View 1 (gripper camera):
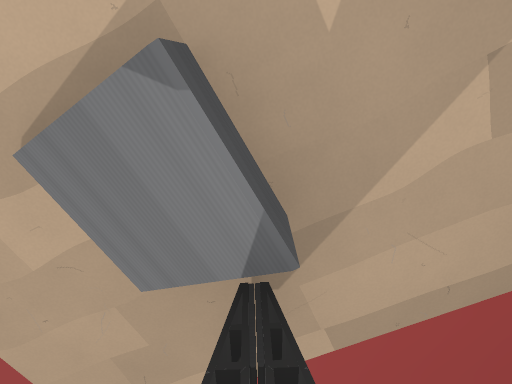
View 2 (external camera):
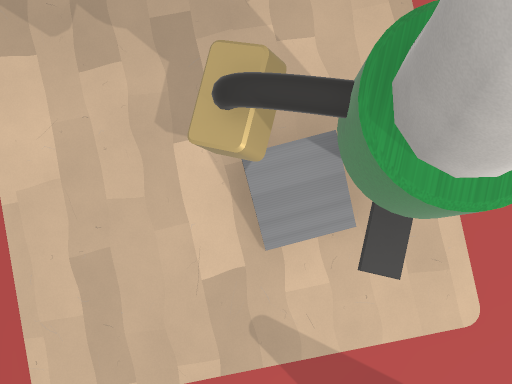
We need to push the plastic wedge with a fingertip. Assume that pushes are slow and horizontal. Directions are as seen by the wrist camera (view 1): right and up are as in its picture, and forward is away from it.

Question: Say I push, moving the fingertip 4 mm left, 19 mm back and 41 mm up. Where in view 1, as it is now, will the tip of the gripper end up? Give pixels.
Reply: (239, 167)

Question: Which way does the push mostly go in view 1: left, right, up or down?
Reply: up

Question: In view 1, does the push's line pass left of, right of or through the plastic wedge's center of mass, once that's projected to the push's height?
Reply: Right of it

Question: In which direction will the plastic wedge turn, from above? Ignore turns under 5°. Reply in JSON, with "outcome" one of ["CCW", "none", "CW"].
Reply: {"outcome": "CCW"}

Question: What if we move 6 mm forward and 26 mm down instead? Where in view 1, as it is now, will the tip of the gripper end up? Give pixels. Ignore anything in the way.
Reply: (255, 368)
